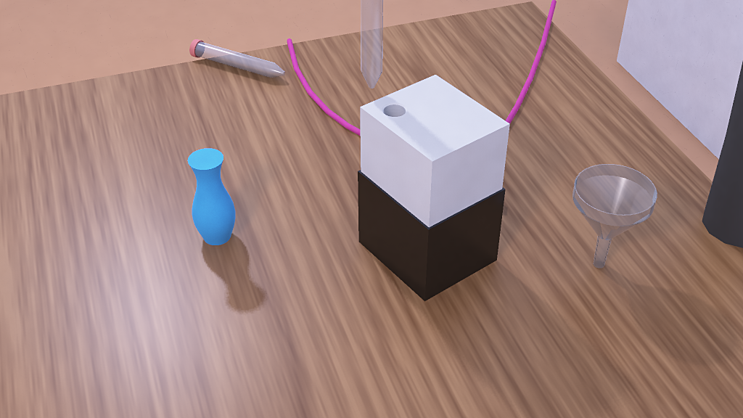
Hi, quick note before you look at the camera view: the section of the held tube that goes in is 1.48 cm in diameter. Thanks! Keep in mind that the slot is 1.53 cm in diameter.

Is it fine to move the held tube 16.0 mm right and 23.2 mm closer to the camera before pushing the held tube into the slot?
Yes. It's already straight, so go ahead.
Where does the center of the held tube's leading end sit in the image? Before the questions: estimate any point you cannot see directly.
[371, 87]
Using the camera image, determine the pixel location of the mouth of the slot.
[394, 109]
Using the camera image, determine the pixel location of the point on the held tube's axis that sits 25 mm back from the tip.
[371, 56]
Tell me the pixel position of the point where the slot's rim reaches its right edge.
[405, 109]
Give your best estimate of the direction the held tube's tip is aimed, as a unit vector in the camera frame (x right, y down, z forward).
[0.00, 0.76, 0.65]
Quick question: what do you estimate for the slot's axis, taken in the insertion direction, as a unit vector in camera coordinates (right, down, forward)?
[0.00, 0.76, 0.65]
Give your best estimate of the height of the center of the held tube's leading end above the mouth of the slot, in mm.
3.1
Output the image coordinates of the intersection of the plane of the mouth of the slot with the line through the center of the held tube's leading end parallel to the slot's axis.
[371, 90]
